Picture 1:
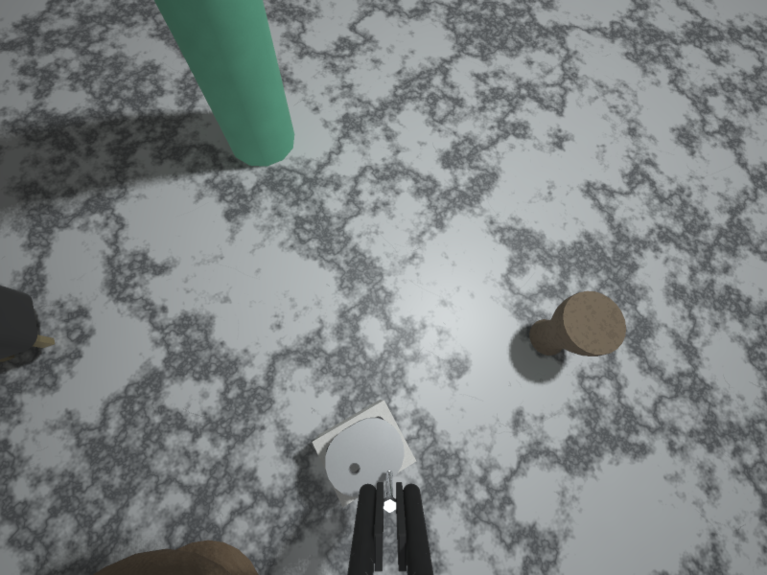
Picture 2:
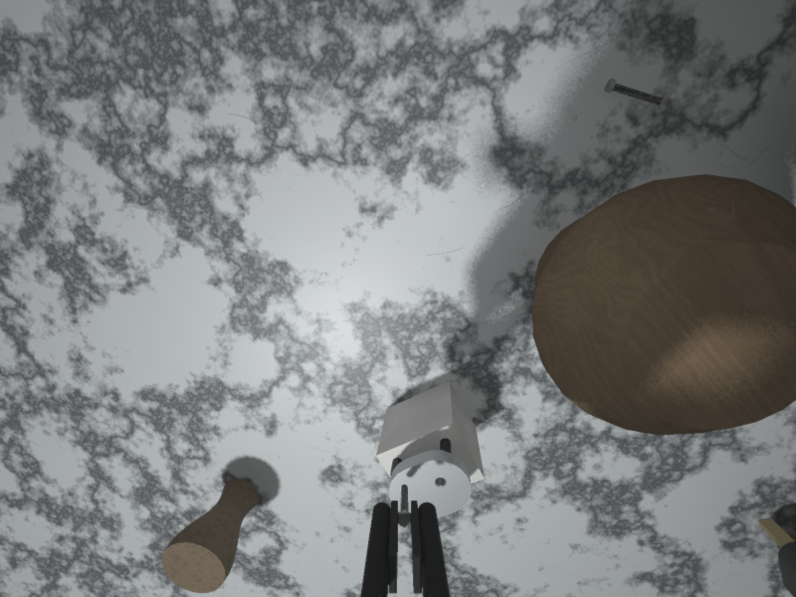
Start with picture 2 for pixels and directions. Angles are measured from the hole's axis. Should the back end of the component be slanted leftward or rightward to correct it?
It should be slanted leftward.

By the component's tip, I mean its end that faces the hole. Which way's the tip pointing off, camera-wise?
Away from the camera.

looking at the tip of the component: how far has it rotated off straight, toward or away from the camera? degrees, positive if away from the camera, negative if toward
+17°

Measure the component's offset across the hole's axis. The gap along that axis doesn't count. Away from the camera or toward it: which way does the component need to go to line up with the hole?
away

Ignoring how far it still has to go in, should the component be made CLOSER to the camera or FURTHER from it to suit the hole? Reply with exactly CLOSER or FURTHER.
FURTHER

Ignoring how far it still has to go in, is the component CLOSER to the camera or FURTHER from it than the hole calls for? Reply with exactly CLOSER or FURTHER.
CLOSER

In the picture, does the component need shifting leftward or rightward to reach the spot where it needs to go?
It needs shifting rightward.

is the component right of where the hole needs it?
no

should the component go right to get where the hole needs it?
yes
